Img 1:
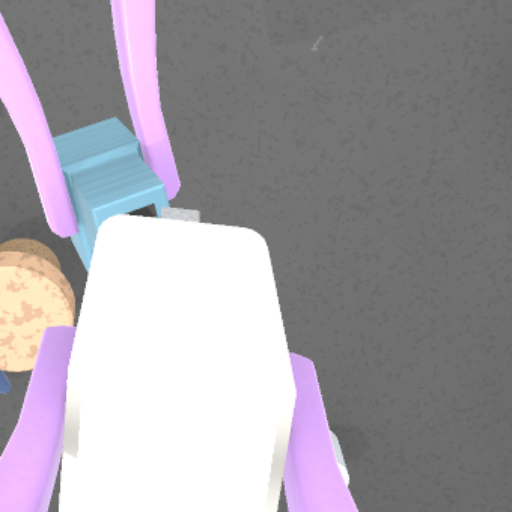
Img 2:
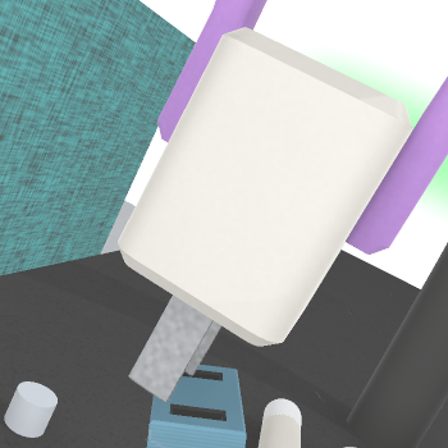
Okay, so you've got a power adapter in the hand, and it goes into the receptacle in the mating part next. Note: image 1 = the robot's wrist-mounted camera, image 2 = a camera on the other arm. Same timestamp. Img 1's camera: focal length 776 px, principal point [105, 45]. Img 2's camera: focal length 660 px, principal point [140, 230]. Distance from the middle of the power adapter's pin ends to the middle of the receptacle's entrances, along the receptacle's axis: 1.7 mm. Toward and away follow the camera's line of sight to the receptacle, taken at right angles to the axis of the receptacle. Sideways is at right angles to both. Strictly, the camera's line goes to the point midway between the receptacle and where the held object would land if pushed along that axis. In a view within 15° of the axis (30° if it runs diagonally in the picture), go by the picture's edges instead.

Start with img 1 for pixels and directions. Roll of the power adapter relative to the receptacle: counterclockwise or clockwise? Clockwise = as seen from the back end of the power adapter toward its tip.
clockwise
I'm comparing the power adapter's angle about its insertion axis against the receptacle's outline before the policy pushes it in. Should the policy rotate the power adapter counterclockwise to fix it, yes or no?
Yes.
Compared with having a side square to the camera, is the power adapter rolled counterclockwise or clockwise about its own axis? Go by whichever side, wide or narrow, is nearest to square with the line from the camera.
clockwise
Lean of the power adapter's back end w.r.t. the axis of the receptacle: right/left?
left
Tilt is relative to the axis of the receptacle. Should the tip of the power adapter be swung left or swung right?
It should be swung left.
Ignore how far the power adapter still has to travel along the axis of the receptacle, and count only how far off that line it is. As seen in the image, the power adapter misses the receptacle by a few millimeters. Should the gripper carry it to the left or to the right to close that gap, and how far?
To the left, 5.1 mm
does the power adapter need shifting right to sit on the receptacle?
no
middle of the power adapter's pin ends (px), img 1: [176, 245]
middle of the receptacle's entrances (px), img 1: [143, 251]
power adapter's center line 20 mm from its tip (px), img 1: [174, 315]
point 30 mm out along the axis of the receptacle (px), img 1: [212, 351]
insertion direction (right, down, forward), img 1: [-0.26, -0.20, 0.95]
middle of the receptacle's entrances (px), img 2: [198, 391]
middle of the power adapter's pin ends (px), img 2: [162, 376]
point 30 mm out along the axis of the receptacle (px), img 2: [222, 194]
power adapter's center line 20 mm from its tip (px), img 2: [226, 262]
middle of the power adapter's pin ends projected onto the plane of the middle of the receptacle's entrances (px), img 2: [161, 387]
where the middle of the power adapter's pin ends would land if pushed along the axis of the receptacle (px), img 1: [172, 240]
